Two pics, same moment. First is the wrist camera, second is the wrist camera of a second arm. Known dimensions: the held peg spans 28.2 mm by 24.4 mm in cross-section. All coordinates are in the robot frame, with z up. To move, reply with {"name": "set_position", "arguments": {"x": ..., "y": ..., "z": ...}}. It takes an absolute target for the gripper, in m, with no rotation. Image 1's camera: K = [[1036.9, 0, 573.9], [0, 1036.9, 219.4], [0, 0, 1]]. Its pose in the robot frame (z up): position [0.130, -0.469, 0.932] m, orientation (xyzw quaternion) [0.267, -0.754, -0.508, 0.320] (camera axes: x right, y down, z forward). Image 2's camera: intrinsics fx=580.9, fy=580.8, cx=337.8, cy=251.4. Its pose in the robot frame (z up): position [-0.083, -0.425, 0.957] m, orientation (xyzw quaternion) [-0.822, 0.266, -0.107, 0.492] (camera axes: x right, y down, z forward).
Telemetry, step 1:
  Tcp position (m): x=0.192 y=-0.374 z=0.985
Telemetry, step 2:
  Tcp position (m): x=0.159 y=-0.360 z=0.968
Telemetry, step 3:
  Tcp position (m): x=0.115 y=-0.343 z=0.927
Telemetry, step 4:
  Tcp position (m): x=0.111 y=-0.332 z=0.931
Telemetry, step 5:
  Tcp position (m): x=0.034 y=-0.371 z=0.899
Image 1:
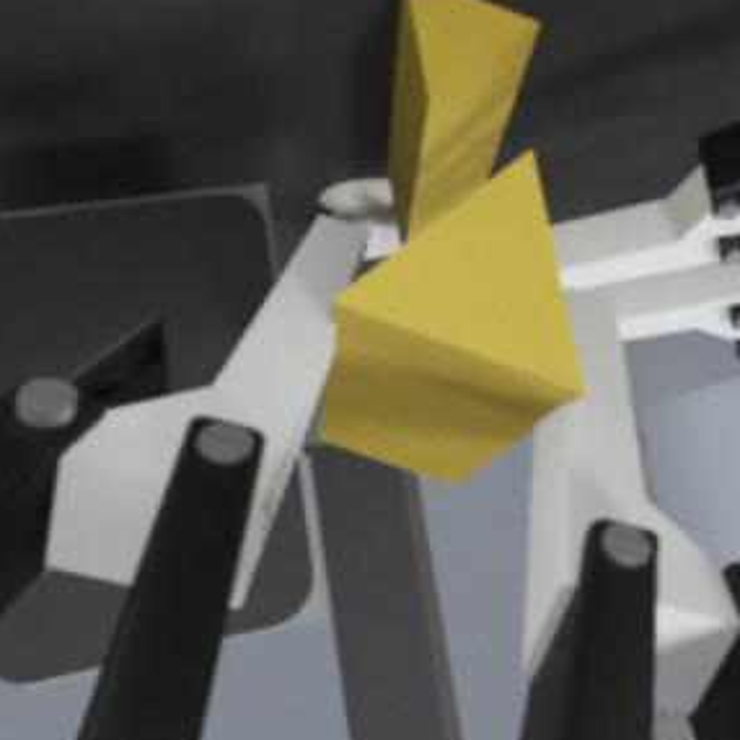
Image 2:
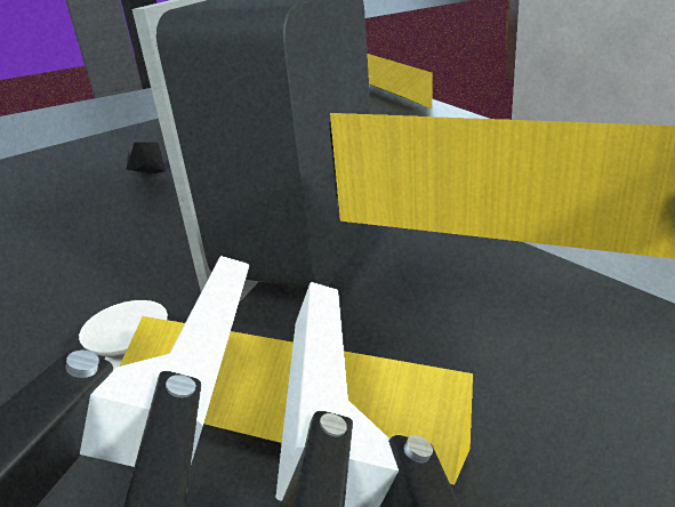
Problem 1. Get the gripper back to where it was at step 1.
{"name": "set_position", "arguments": {"x": 0.192, "y": -0.374, "z": 0.985}}
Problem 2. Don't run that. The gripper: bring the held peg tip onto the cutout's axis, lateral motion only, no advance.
{"name": "set_position", "arguments": {"x": 0.078, "y": -0.341, "z": 0.877}}
